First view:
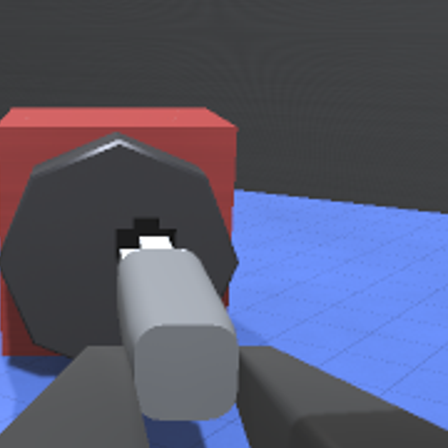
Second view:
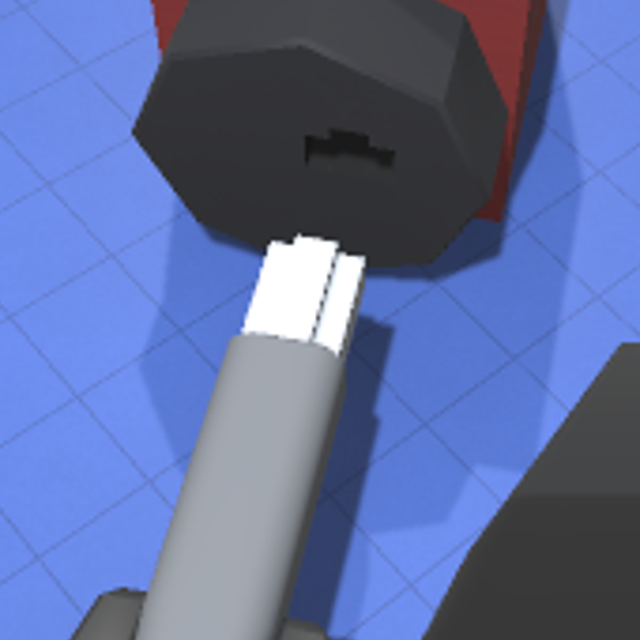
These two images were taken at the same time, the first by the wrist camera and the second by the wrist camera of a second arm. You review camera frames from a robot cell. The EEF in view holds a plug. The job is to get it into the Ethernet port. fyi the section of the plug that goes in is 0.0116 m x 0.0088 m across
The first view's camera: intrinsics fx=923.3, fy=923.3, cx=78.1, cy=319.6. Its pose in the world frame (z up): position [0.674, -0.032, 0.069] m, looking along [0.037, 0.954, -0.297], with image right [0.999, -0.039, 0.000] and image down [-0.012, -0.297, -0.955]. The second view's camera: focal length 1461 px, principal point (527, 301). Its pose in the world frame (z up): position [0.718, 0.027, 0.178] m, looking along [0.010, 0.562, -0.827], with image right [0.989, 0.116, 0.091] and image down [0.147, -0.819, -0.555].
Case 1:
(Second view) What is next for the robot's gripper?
It's lined up and straight, so push it straight in.
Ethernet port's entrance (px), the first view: (145, 245)
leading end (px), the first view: (152, 266)
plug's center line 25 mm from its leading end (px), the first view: (164, 305)
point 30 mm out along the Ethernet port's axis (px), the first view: (158, 285)
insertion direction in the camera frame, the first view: [0.00, -0.30, 0.95]
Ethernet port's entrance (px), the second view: (349, 159)
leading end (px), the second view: (318, 264)
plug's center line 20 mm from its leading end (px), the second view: (278, 402)
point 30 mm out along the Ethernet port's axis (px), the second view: (292, 351)
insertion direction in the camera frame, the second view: [0.16, -0.81, 0.56]
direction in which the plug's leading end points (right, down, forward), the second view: [0.15, -0.81, 0.56]
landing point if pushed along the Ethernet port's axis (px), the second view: (349, 159)
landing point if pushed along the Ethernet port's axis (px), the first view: (145, 245)
